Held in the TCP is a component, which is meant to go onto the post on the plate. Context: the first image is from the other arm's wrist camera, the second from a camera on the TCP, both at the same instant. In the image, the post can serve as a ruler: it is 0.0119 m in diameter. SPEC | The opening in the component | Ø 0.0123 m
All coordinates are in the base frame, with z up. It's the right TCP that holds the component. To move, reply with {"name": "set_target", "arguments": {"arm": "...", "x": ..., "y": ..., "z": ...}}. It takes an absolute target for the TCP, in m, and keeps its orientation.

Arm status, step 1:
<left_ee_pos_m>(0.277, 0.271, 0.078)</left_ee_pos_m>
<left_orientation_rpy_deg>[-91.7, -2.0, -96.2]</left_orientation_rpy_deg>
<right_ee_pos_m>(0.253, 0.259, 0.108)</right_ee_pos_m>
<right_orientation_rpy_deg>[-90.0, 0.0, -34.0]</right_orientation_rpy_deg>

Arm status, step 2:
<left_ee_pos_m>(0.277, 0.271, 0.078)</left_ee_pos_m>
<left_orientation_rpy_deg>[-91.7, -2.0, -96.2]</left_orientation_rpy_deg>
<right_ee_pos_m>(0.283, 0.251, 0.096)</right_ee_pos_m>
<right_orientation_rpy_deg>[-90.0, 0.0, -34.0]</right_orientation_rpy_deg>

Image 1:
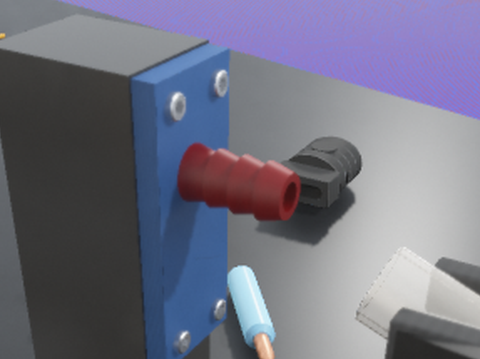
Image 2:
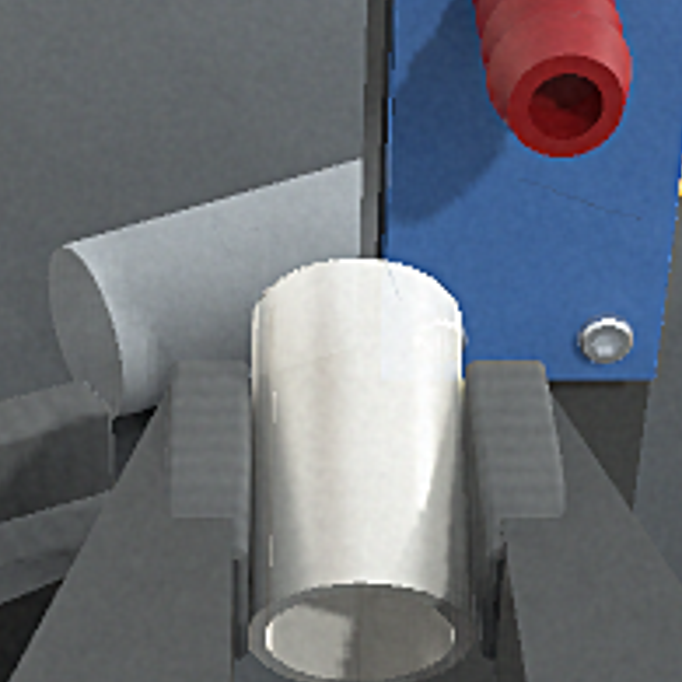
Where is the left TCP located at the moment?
(0.277, 0.271, 0.078)
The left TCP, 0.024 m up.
{"name": "set_target", "arguments": {"arm": "left", "x": 0.277, "y": 0.271, "z": 0.102}}
